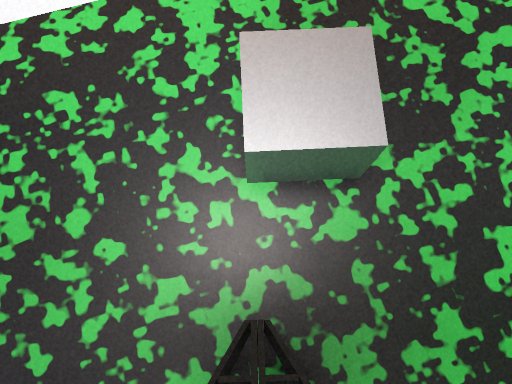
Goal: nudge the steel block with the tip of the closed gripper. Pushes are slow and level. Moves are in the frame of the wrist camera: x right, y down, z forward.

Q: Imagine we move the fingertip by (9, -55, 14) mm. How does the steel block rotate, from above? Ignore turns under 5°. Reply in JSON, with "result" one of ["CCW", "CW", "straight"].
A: {"result": "CW"}
